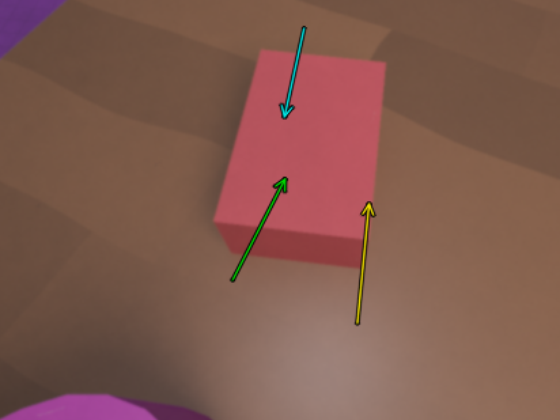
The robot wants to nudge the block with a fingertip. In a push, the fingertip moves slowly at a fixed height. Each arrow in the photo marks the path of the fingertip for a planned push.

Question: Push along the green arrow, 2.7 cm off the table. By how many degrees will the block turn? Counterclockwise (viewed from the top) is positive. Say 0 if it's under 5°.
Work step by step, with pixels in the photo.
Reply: The push goes from (232, 280) to (285, 179).
In the photo, it goes mostly up.
The center of mass is at (310, 155). Projected to the push's height, it's at (309, 140).
The push's line passes through the center of mass.
Pushing up, through the center of mass, slides it with almost no turn.
Answer: 0
